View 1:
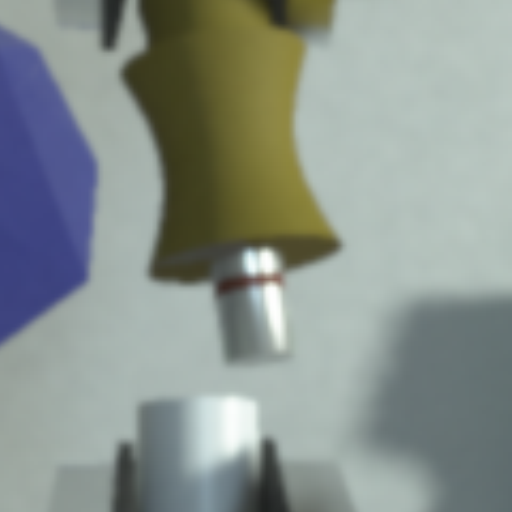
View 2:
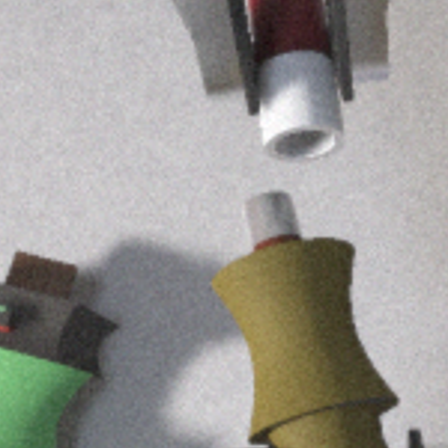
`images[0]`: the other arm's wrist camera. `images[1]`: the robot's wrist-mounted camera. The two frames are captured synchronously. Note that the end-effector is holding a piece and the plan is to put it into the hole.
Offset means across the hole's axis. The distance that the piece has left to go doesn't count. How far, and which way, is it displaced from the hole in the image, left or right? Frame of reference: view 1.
5.5 mm right

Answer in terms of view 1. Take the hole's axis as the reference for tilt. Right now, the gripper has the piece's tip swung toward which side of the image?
Right

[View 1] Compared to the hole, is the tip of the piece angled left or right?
Right.

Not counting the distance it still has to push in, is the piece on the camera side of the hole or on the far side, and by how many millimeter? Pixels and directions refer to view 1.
On the far side, 5.8 mm.

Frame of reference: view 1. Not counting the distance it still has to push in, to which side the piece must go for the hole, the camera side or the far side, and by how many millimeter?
To the camera side, 5.8 mm.

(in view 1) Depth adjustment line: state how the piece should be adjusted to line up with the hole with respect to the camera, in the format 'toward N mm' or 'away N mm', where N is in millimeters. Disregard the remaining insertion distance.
toward 5.8 mm
